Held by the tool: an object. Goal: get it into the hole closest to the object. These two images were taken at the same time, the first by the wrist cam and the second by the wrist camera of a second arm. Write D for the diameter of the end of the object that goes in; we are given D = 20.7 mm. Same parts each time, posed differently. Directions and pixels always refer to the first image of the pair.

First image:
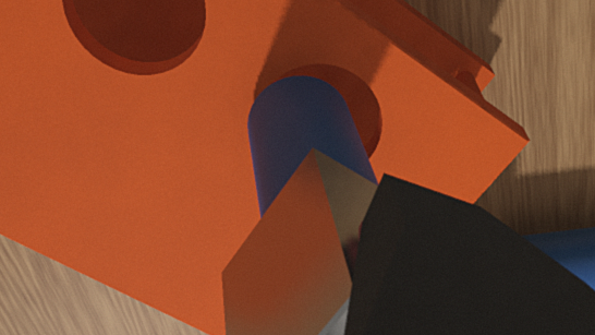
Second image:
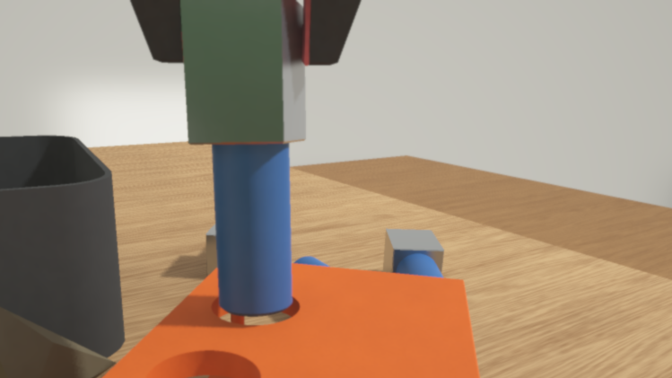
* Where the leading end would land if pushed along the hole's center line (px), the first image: [298, 119]

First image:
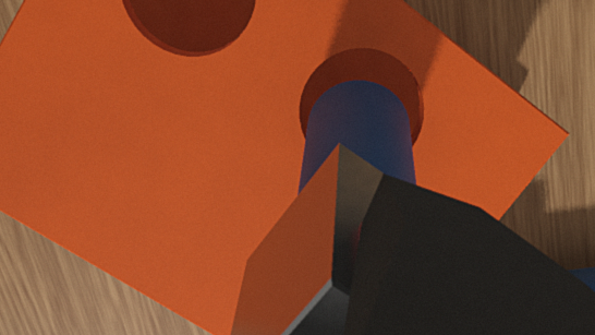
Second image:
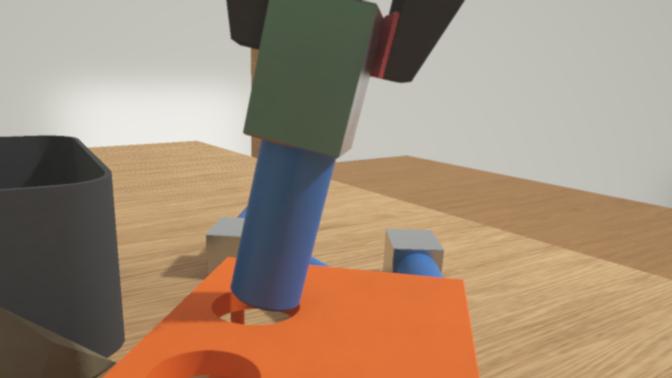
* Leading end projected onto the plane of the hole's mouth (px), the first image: [357, 124]

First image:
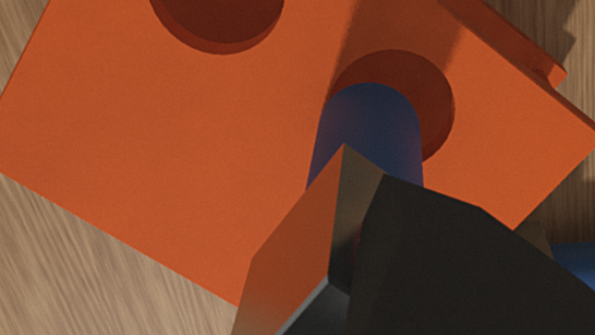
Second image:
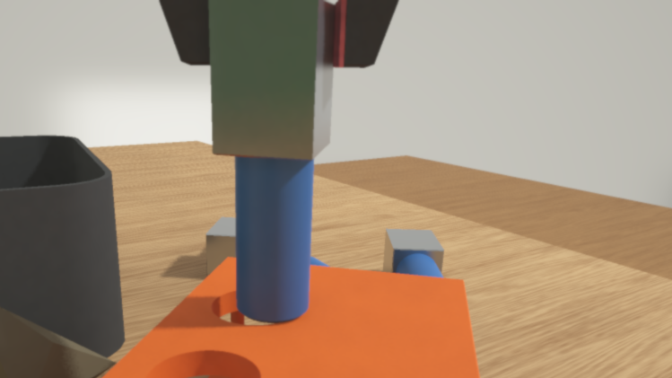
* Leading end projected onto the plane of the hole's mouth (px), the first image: [369, 128]
